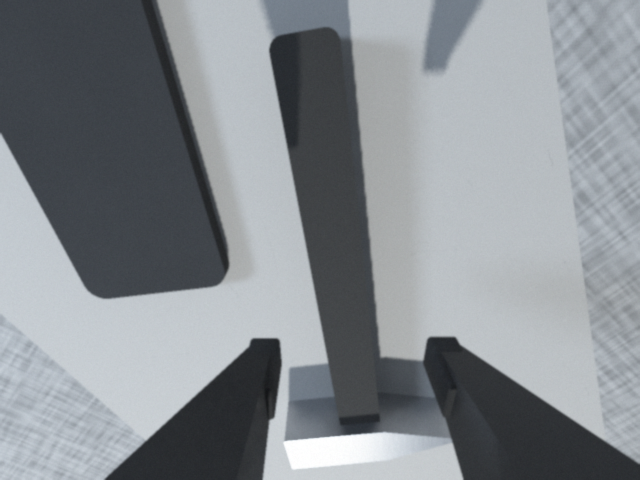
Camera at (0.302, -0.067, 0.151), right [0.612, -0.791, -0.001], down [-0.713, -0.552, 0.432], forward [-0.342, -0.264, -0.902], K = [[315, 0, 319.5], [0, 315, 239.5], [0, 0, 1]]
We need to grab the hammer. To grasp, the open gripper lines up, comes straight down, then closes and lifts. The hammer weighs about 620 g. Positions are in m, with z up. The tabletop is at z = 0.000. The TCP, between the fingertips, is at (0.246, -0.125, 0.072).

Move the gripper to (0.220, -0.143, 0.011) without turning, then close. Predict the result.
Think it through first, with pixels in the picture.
Open fingertips: (294, 310) and (381, 309)
Their height above the table: 0.011 m
Way in: clear.
The fingers overlap it by 0.011 m from their tips.
Width at the pads: 0.027 m
Once gripped, the pads press on it about 10° from head-on.
Weight: about 620 g
Center of mass: (353, 413), 0.083 m horizontally from the middle of where it's gripped
That's more twist than the pads can resist.
Answer: It swings in the fingers, since they grip too far from its center of mass.
